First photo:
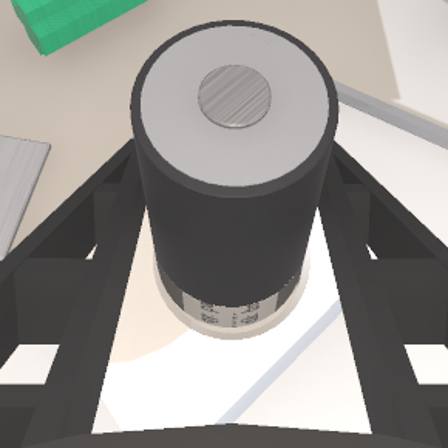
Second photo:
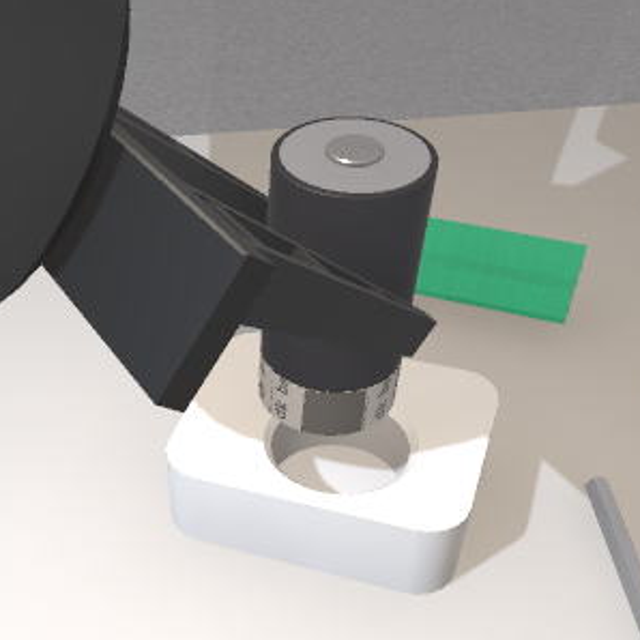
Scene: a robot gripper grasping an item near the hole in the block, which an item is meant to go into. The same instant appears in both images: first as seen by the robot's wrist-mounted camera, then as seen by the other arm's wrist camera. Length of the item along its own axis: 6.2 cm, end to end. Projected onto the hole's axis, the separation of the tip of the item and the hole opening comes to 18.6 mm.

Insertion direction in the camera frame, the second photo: [0.06, 0.67, 0.74]
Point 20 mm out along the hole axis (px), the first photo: [231, 222]
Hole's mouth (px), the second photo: [340, 439]
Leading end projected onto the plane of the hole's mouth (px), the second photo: [321, 446]
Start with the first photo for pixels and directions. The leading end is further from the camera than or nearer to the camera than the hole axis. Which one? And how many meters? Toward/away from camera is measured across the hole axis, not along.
Nearer, 0.006 m
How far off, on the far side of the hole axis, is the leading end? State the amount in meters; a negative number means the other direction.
-0.006
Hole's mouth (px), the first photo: [231, 253]
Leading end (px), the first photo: [229, 249]
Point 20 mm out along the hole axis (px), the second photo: [346, 379]
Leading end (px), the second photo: [325, 390]
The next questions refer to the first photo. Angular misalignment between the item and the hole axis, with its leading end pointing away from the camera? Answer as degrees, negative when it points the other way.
-1
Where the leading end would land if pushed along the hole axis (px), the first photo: [230, 276]
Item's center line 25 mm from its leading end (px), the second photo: [336, 305]
